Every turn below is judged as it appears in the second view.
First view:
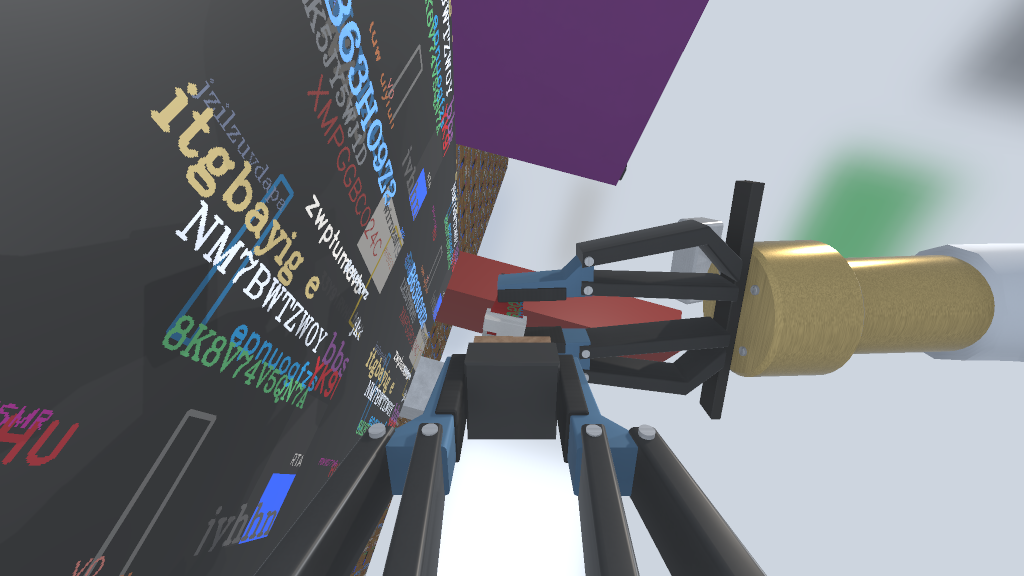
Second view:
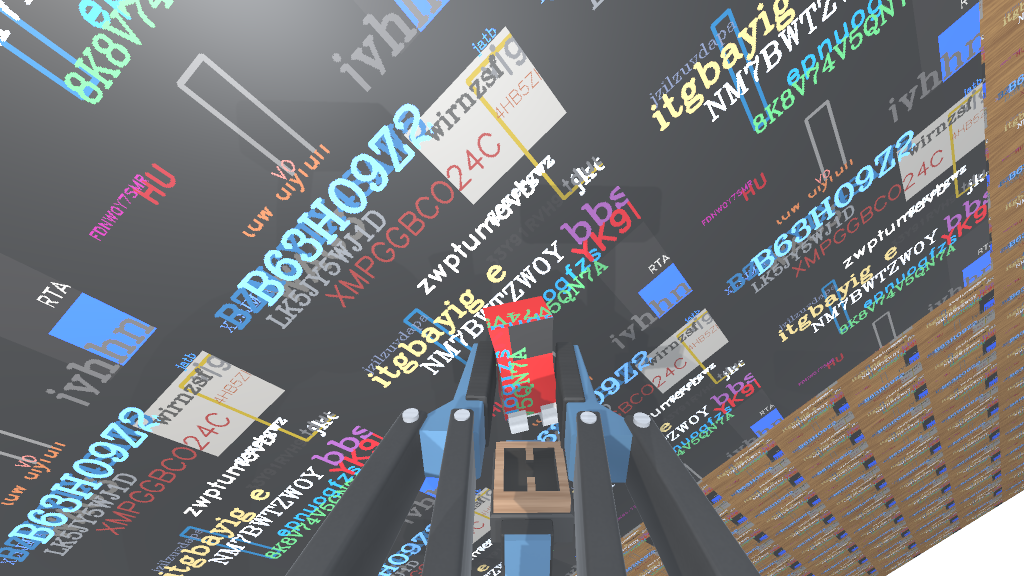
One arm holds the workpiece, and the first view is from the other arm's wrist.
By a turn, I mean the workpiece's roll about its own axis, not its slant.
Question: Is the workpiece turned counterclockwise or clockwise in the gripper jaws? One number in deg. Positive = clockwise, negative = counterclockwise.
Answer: -13

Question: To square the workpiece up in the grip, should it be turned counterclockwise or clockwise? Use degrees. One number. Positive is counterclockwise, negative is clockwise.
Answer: -13
